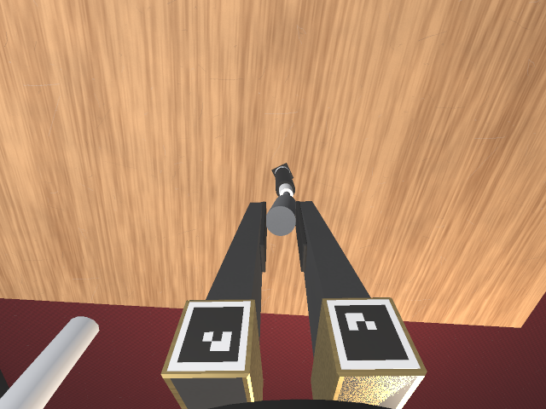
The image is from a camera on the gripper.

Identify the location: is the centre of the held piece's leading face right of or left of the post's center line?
left
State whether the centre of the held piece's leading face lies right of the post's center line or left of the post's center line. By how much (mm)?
left, 2.1 mm
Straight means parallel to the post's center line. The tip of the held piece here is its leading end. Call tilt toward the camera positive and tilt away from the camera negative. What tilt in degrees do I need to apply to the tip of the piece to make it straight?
+10°
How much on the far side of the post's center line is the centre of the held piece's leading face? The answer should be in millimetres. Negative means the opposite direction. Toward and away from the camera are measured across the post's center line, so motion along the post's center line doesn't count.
-0.8
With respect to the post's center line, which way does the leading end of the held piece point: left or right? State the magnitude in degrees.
right, 4°
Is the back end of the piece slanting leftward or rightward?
It slants leftward.
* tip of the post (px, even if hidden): (287, 198)
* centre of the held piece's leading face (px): (285, 205)
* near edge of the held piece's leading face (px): (283, 194)
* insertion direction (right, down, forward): [0.00, -0.31, 0.95]
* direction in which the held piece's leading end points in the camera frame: [0.10, -0.17, 0.98]
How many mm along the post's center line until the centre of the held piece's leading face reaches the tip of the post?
Hard to tell at this size: roughly 1 to 20 mm. A closer look would help.
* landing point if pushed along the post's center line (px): (284, 198)
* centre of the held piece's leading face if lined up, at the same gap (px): (288, 205)
